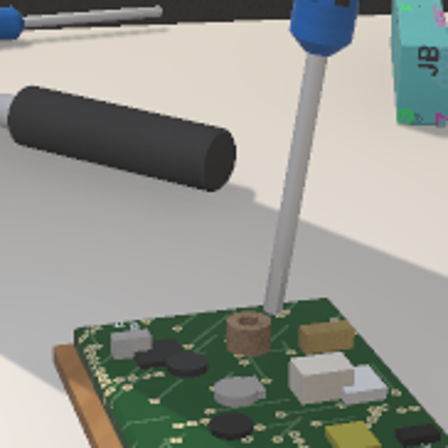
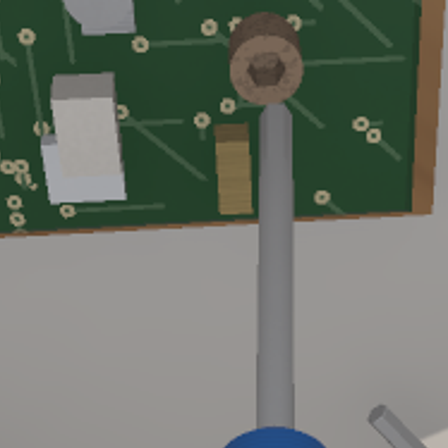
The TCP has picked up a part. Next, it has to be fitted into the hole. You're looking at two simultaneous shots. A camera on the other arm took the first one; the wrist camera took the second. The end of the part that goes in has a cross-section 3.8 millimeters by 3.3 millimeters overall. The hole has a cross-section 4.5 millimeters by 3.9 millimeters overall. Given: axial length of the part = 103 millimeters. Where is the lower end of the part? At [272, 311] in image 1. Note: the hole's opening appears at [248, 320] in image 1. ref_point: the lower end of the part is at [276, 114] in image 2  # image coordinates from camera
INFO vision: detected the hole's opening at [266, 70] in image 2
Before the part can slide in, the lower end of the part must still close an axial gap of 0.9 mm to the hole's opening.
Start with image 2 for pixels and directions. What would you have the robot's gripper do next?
Tilt the part's rear end 4° right and 7° closer to the camera, pivoting on its tip. Move the part 0.06 cm left and 0.50 cm closer to the camera. Then push it straight in.
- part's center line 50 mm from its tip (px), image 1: [316, 60]
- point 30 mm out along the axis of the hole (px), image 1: [251, 170]
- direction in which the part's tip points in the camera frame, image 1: [-0.20, 0.89, 0.40]
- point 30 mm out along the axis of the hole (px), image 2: [281, 215]
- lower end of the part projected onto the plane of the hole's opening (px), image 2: [275, 110]
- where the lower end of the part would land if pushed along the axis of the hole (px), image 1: [272, 315]
